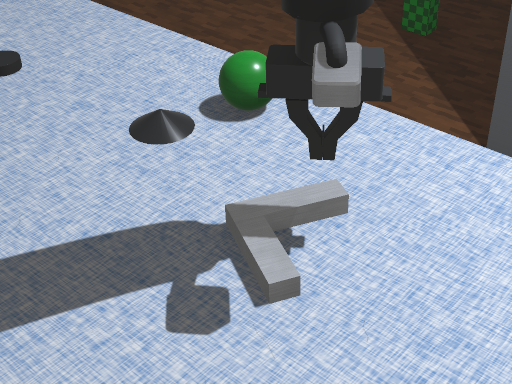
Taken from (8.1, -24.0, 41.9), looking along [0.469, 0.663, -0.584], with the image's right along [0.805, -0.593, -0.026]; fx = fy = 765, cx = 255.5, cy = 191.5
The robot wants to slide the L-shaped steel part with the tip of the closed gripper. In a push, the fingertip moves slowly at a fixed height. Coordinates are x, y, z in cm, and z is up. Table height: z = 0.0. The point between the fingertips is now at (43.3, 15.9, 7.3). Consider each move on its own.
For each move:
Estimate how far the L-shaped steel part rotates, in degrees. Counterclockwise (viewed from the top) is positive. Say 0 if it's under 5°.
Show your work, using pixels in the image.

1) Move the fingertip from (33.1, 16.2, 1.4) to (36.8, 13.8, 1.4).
Center of mass: (278, 229)
Path: (222, 257) to (277, 254)
Looking along the push, its line passes 3.8 cm right of the center of mass.
Pushing on the right turns it counterclockwise.
Answer: 24

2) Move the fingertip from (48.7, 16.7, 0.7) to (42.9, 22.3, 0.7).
Center of mass: (278, 229)
Path: (360, 192) to (273, 187)
Looking along the push, its line passes 6.5 cm right of the center of mass.
Pushing on the right turns it counterclockwise.
Answer: 36

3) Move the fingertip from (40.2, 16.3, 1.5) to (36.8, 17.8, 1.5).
Center of mass: (278, 229)
Path: (291, 223) to (247, 229)
The line of the push goes through the center of mass.
That leaves almost no lever to turn it.
Answer: 0

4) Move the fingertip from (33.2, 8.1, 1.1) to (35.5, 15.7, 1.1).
Center of mass: (278, 229)
Path: (284, 317) to (250, 252)
Looking along the push, its line passes 3.2 cm left of the center of mass.
Pushing on the left turns it clockwise.
Answer: -19

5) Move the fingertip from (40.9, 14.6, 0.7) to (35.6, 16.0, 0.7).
Center of mass: (278, 229)
Path: (308, 237) to (249, 253)
Looking along the push, its line passes 1.7 cm left of the center of mass.
Pushing on the left turns it clockwise.
Answer: -19
